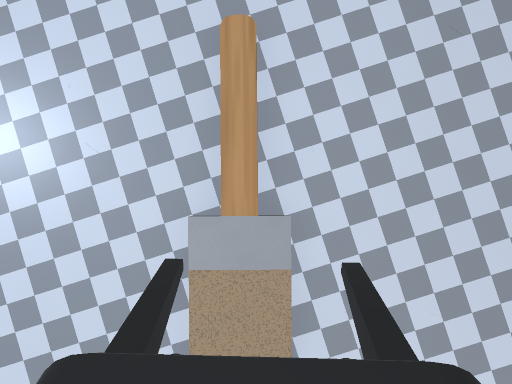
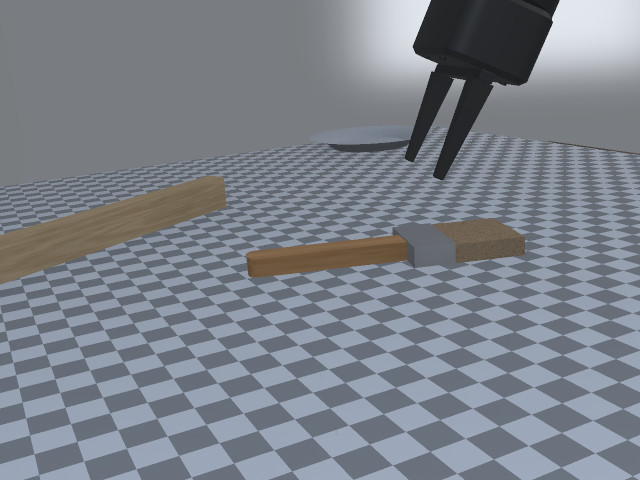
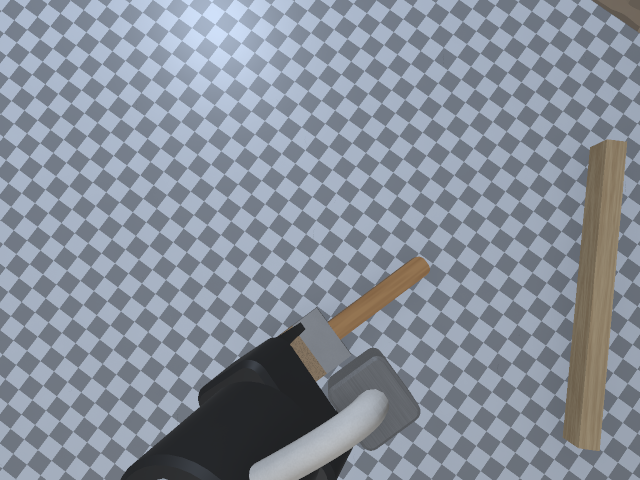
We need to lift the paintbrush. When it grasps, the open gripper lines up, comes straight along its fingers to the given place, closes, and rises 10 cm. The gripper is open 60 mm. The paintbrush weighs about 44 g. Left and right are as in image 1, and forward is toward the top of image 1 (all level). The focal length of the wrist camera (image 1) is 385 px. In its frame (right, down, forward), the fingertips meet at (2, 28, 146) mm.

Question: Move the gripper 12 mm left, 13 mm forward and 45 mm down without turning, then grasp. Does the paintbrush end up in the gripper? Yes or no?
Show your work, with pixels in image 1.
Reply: Open fingertips: (179, 222) and (299, 224)
Their height above the table: 8 mm
Way in: clear.
The fingers overlap it by 7 mm from their tips.
Width at the pads: 49 mm
Once gripped, the pads press on it head-on.
Weight: about 44 g
Center of mass: (240, 222)
The pads can hold that.
Answer: Yes

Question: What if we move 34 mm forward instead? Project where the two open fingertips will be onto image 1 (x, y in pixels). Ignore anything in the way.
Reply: (183, 173) and (340, 176)

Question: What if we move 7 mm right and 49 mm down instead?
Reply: (217, 248) and (336, 250)
